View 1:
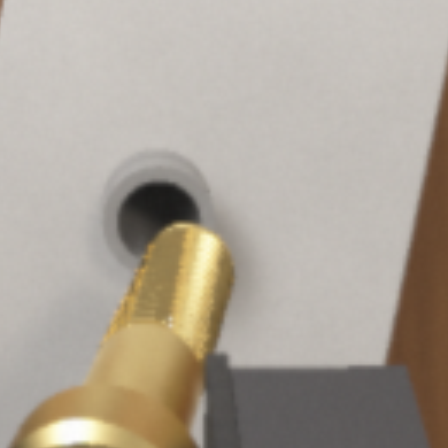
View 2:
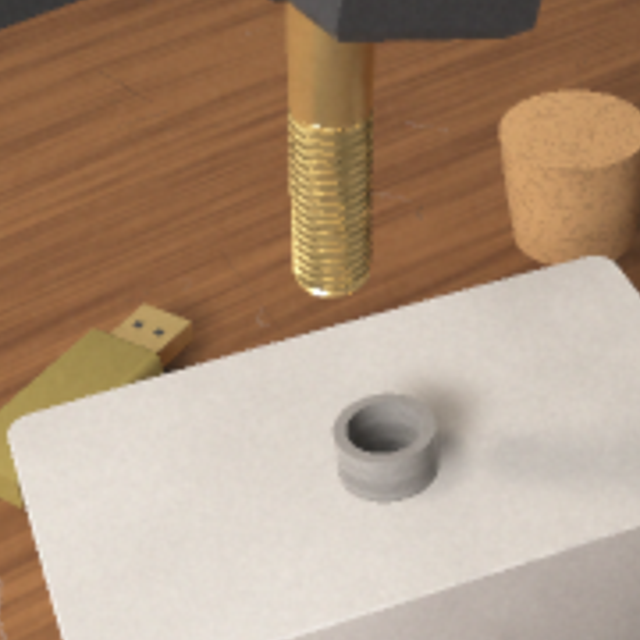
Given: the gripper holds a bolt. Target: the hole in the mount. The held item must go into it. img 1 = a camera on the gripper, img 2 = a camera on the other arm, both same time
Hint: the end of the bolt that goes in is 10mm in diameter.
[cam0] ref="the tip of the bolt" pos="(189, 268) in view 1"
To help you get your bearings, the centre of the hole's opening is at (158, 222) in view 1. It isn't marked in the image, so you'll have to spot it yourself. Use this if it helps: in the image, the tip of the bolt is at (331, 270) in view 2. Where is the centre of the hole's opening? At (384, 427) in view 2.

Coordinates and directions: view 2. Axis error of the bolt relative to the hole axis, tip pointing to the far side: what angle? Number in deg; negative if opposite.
10

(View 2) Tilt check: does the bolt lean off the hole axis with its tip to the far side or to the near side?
far side

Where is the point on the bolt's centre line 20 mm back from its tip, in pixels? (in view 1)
(161, 343)

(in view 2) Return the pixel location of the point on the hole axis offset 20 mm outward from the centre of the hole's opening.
(371, 311)

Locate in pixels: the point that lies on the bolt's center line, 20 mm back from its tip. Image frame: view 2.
(331, 152)

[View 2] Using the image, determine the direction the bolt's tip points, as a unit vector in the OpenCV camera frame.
[-0.09, 0.61, 0.79]

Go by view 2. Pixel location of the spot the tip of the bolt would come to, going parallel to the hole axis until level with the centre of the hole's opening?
(351, 430)

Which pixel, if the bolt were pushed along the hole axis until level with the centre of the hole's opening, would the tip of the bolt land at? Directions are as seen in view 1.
(175, 190)

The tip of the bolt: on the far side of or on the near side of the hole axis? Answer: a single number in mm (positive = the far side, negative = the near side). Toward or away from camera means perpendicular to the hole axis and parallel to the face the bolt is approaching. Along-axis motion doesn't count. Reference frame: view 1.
-4
